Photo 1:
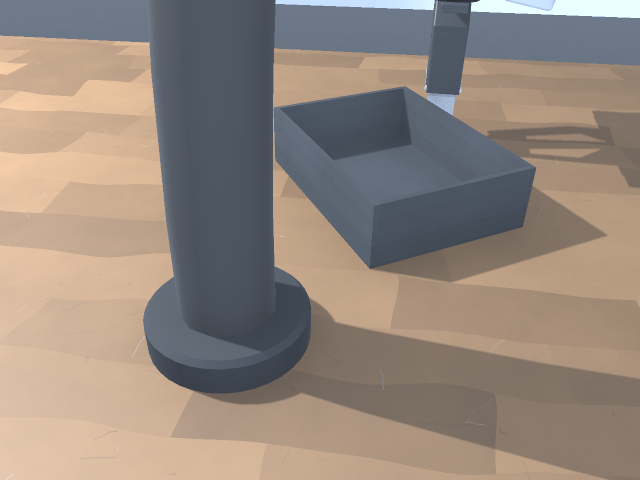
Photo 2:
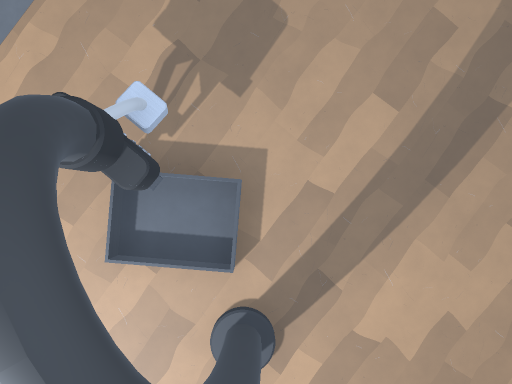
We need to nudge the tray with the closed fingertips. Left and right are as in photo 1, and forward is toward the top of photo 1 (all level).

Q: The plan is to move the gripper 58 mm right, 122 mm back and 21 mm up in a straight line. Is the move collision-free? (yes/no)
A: yes
